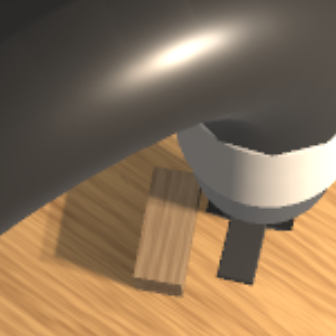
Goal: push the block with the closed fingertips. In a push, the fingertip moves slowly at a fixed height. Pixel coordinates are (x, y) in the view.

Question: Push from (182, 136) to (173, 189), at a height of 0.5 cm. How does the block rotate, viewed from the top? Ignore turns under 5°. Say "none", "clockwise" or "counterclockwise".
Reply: none
